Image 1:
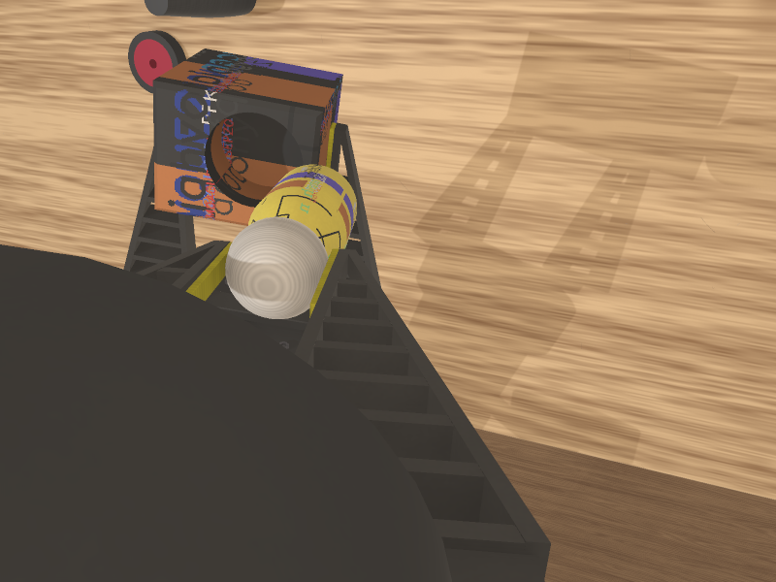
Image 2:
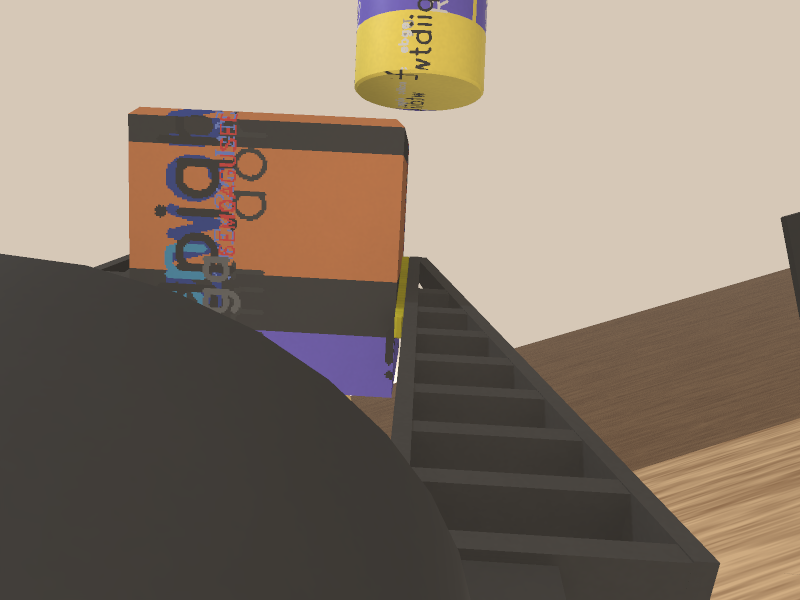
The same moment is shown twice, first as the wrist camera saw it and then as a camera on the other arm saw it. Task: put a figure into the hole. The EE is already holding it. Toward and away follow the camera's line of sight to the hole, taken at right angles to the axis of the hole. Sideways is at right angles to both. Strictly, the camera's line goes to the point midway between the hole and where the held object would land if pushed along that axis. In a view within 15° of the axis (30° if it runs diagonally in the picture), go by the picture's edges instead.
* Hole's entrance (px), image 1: (253, 161)

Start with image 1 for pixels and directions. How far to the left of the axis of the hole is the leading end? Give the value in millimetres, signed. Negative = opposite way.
-23.7
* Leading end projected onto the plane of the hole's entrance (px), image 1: (318, 197)
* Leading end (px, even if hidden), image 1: (315, 206)
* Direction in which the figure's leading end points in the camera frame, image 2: [-0.04, 1.00, 0.00]
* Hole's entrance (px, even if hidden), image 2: (319, 126)
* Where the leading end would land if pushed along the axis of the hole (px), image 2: (416, 127)
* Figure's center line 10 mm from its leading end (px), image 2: (420, 46)

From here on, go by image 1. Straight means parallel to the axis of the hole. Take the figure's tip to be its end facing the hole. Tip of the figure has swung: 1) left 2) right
2
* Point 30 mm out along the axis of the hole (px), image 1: (228, 197)
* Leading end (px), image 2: (418, 93)

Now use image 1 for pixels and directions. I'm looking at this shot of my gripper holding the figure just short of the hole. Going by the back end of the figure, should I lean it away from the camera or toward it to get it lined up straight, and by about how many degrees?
Away from the camera, 7.7°
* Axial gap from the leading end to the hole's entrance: 7.0 mm
